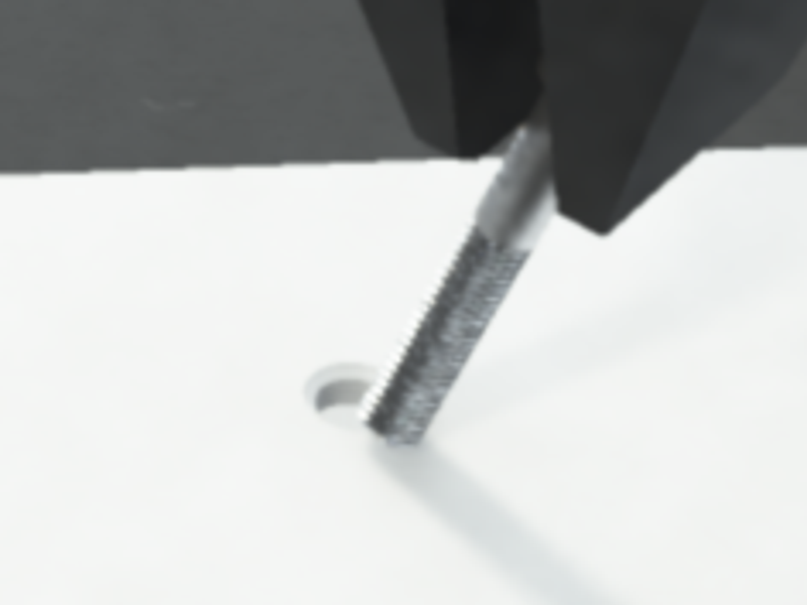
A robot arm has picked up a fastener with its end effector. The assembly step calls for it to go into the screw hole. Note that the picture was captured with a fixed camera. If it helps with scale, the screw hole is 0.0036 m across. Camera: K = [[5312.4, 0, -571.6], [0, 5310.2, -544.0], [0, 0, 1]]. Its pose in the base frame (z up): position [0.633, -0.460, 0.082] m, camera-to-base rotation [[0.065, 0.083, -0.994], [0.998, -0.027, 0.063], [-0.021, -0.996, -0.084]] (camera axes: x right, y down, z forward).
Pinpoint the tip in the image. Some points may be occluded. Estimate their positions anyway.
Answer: (388, 424)

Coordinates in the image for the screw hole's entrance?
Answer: (357, 397)

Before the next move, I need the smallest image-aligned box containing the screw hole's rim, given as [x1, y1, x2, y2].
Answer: [315, 369, 400, 424]

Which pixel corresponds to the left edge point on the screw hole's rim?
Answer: (315, 390)

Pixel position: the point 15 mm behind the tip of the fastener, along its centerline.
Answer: (541, 166)

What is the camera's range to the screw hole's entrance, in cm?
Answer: 23.6 cm

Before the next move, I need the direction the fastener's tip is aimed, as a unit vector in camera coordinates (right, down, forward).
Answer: [-0.33, 0.80, 0.50]

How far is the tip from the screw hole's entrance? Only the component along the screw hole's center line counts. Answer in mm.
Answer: 0.6 mm

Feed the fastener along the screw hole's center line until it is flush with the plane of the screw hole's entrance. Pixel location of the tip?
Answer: (387, 435)

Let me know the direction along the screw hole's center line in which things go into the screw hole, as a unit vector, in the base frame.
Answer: [-0.42, 0.00, -0.91]

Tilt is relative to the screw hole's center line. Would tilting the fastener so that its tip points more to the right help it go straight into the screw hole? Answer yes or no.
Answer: yes

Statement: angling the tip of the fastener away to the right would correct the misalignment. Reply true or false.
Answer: true

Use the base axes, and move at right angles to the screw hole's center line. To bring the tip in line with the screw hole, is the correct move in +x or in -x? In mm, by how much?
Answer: -x, 2.3 mm

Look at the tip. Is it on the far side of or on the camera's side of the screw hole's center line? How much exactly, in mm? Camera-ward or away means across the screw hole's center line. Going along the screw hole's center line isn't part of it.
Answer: camera's side, 2.2 mm

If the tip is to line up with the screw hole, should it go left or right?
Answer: left

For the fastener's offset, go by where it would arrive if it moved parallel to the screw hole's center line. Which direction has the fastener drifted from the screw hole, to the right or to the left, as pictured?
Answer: It has drifted to the right.

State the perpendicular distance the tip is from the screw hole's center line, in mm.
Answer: 2.7 mm

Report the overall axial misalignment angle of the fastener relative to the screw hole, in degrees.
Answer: 18.8°
